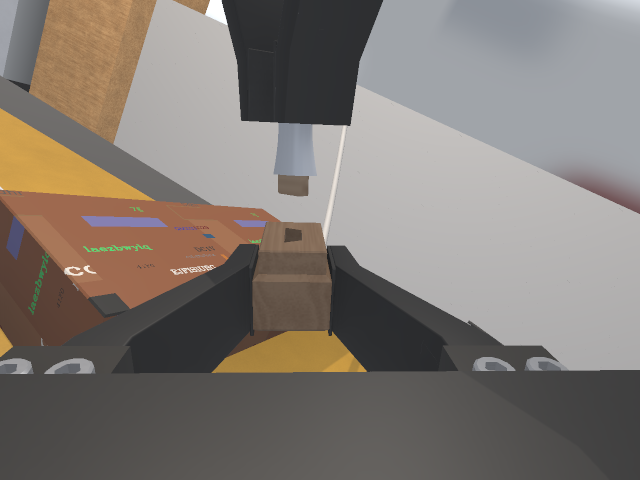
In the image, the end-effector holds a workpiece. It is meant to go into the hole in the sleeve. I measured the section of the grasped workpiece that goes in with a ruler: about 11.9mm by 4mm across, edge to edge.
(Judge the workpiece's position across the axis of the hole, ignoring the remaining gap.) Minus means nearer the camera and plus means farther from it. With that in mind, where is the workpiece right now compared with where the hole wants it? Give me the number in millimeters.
+2.3 mm
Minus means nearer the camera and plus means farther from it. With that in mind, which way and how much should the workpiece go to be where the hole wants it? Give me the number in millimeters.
-2.3 mm
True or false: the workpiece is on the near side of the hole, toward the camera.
False
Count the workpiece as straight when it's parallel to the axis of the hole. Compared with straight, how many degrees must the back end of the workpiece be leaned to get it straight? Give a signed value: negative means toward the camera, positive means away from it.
-8°
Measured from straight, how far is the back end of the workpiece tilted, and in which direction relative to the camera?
8°, away from the camera
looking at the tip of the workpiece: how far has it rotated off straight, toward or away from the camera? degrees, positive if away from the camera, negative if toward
-8°
